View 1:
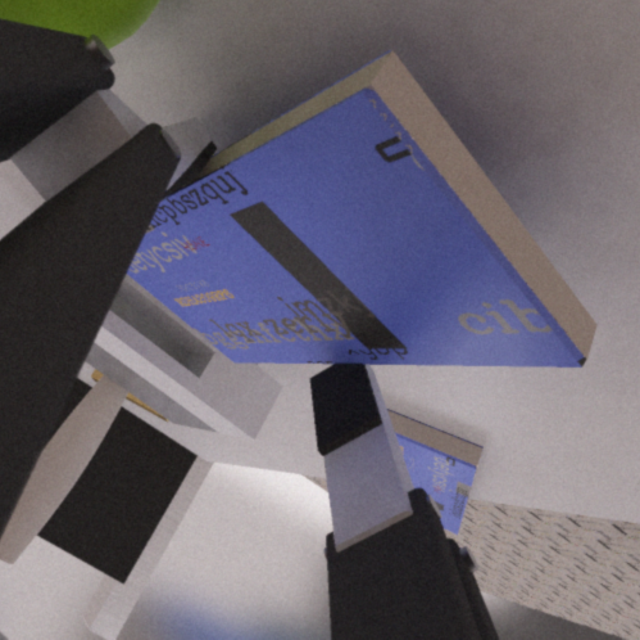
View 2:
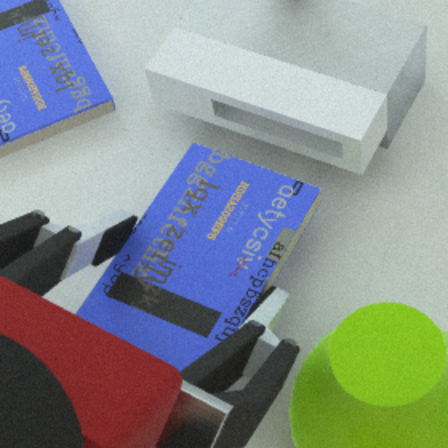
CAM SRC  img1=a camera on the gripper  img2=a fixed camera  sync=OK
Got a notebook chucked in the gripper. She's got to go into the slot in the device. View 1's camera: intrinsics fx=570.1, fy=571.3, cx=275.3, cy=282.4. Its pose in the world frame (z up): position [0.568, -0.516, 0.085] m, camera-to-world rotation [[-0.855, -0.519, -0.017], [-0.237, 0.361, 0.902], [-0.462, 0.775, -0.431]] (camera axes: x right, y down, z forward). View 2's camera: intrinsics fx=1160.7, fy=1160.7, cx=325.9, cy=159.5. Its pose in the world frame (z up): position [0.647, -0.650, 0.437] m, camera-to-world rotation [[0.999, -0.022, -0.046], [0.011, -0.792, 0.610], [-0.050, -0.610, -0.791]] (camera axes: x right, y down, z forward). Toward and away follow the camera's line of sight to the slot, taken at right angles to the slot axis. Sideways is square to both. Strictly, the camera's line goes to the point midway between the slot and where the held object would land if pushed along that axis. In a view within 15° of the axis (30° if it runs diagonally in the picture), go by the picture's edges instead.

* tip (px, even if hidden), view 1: [172, 295]
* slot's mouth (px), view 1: [140, 312]
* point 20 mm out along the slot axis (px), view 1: [163, 308]
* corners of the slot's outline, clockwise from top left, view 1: [75, 240], [215, 352], [199, 378], [53, 266]
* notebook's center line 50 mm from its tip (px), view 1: [253, 278]
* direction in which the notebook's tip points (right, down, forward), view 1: [-0.57, 0.11, 0.81]
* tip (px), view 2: [257, 170]
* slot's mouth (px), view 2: [276, 129]
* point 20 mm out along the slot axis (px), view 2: [256, 161]
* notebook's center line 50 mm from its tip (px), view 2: [203, 255]
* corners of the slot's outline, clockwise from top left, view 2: [211, 99], [342, 143], [343, 159], [214, 115]
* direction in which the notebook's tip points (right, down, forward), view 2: [0.43, -0.73, 0.54]
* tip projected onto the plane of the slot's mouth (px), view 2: [278, 136]
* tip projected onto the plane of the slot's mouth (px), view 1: [148, 300]

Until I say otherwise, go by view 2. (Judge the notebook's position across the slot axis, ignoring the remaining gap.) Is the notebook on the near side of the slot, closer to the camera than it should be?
No

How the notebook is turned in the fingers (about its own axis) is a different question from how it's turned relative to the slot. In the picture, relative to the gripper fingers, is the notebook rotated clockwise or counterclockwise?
It's rotated counterclockwise.

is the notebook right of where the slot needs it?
yes

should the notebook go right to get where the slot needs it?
no

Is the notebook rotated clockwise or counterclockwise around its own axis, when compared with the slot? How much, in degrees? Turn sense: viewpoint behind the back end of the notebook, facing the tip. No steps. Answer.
clockwise, 1 deg
